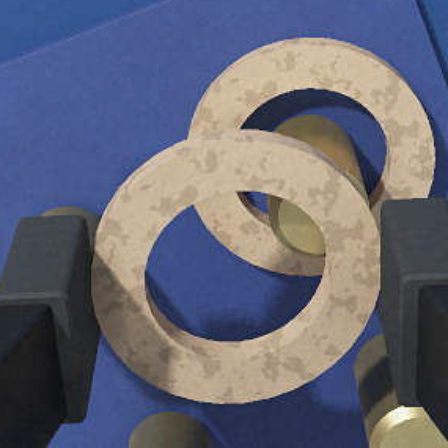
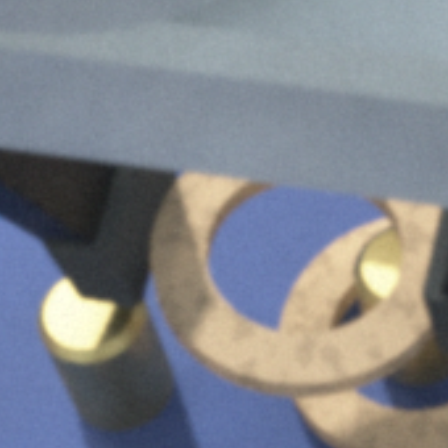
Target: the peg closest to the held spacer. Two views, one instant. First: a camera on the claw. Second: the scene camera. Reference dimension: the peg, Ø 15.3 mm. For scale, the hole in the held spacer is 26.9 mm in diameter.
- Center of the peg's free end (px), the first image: [319, 216]
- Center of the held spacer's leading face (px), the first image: [235, 261]
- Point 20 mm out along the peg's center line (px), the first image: [332, 286]
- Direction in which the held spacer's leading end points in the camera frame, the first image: [-0.12, -0.27, 0.95]
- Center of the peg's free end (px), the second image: [406, 262]
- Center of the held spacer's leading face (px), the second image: [306, 264]
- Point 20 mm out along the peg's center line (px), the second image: [391, 183]
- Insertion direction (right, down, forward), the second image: [0.02, 0.54, 0.84]
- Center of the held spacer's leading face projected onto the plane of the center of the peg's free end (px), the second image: [310, 278]
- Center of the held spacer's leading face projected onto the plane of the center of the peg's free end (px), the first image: [235, 248]

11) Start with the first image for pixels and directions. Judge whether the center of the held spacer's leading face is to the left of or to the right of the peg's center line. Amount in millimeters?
13 mm left

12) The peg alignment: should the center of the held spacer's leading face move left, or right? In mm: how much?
13 mm right

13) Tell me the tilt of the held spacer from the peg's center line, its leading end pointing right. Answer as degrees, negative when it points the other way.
-6

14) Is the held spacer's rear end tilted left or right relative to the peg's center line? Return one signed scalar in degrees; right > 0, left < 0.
6

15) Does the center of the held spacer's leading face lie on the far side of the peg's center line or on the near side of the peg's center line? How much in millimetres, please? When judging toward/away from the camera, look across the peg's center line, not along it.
4 mm to the far side
